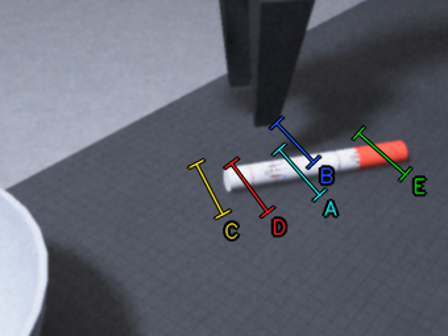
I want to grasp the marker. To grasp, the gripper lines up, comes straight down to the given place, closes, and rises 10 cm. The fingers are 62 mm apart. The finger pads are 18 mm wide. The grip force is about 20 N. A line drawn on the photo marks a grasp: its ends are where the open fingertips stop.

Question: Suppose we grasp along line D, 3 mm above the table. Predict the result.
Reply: It's held firmly, and lifts cleanly.
